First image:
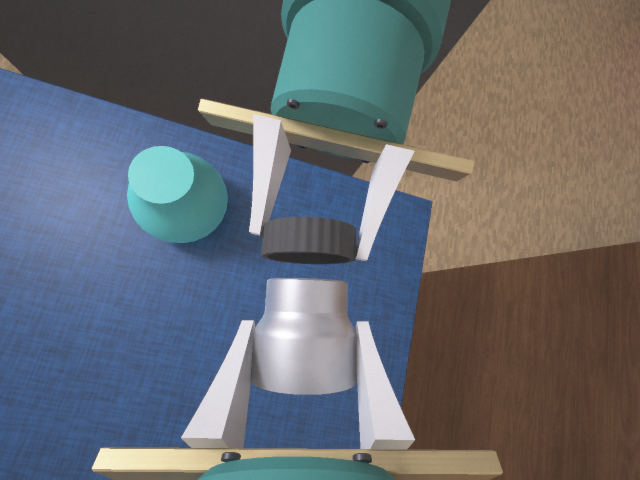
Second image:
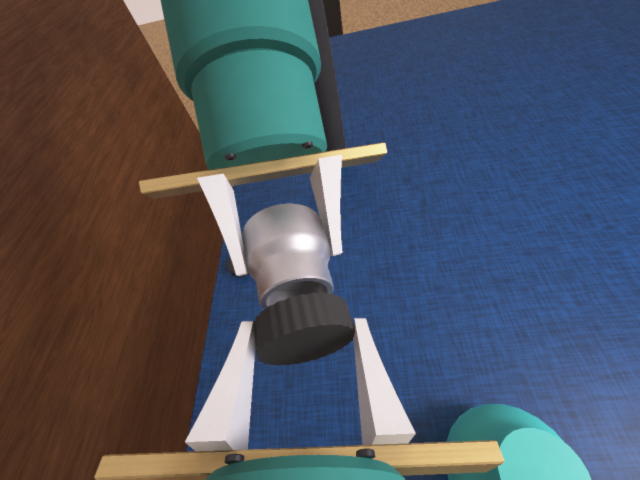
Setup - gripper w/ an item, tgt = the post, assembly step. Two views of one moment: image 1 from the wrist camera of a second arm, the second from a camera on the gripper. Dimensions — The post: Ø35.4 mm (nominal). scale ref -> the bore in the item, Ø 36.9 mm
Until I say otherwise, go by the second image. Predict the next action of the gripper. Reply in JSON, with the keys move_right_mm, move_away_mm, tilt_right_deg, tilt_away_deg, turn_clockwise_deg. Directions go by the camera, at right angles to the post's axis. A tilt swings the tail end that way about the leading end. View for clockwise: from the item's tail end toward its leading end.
{"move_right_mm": 0.2, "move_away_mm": 0.5, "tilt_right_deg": 0, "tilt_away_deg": 0, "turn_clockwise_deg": 0}
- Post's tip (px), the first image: (307, 280)
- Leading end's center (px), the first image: (308, 258)
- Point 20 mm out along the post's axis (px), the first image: (309, 236)
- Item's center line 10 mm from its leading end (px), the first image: (309, 236)
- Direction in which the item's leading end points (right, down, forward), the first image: [-0.03, 0.98, -0.19]
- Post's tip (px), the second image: (297, 297)
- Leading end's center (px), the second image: (301, 316)
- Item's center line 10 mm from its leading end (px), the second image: (305, 338)
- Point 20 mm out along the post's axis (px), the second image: (306, 339)
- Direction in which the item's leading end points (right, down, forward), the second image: [-0.23, -0.77, 0.59]
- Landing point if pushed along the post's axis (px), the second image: (297, 297)
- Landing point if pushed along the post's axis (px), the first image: (308, 280)
